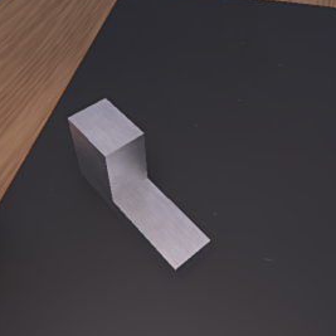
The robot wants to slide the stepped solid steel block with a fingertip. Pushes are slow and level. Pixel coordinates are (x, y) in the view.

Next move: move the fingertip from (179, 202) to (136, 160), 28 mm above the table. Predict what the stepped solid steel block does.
It slides, and turns counterclockwise by about 5° (seen from above).
